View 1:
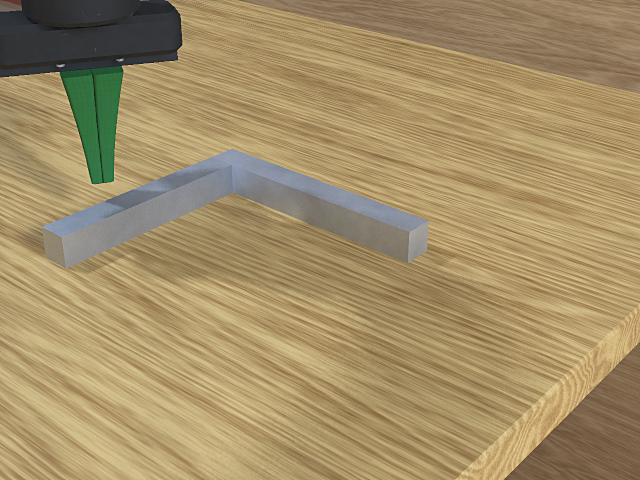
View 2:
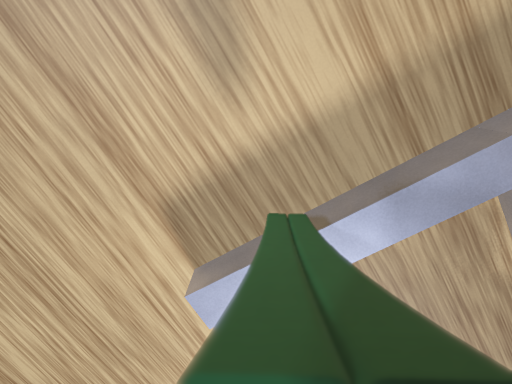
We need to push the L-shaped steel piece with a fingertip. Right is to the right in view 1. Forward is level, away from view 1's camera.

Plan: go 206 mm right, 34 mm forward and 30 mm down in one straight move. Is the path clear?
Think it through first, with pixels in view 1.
Path of the gripper's tip: (101, 178) to (419, 198)
Height above the table: 31 mm to 2 mm
After 100 mm, a finger hits the L-shaped steel piece at (264, 176).
Answer: No
